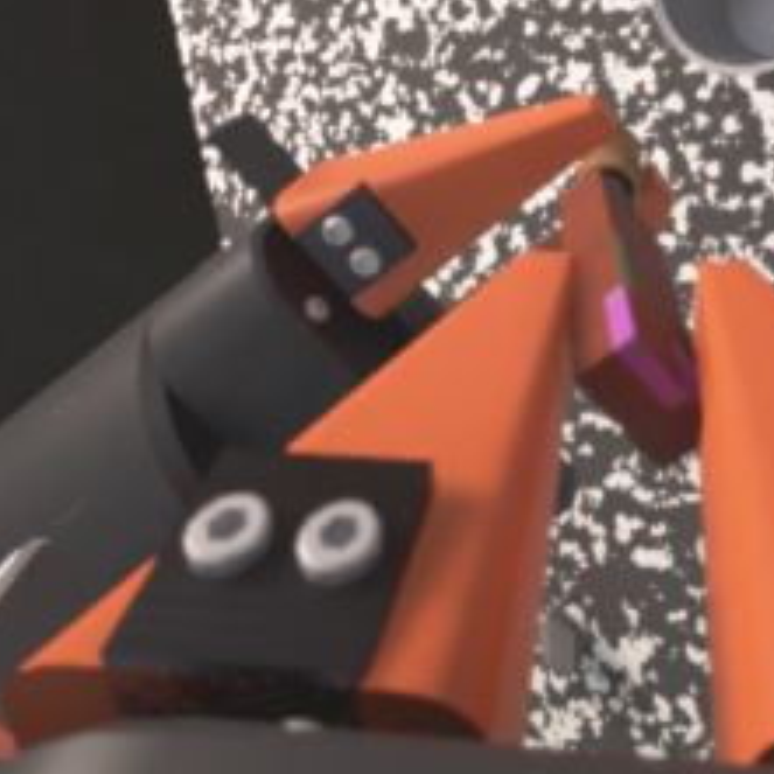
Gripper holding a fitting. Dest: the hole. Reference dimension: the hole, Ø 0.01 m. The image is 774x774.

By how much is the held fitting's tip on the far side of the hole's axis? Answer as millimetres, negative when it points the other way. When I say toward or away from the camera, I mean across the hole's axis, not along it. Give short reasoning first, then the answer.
Tip at x=603, y=195, hole at x=608, y=191
Gap along the axis ≈ 11.6 mm
Pushed straight in, it lands at x=607, y=171
Its miss has a component of 20.2 px closer to the camera
Scale that way ≈ 4.88 px/mm
Offset = 20.2 / 4.88 = 4.1 mm
Final answer: -4.1
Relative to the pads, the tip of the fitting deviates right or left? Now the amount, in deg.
8° left
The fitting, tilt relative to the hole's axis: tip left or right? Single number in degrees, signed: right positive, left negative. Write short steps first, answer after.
Tip at x=603, y=195
50 mm back along its center line: x=639, y=363
If it were straight, that would be at x=579, y=361
The difference has a component of 60.3 px right
At about 8.51 px/mm, that's 60.3 / 8.51 = 7.1 mm
Its back end leans asin(7.1 / 50) = 8° that way, so its tip points left
Final answer: -8
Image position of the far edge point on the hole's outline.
x=605, y=215
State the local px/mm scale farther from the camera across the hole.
4.9
